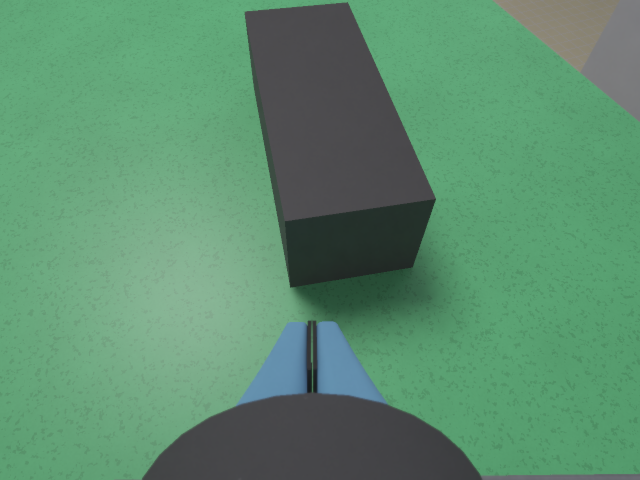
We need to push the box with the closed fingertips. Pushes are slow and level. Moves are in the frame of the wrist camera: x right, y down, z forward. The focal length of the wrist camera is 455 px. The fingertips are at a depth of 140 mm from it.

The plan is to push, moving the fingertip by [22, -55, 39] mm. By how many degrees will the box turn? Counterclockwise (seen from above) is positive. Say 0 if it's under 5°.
9

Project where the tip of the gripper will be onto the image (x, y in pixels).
[369, 174]

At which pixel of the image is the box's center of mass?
[322, 129]

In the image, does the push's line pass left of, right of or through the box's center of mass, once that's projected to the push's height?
Right of it

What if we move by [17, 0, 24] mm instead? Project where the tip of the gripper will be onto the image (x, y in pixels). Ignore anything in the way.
[359, 320]
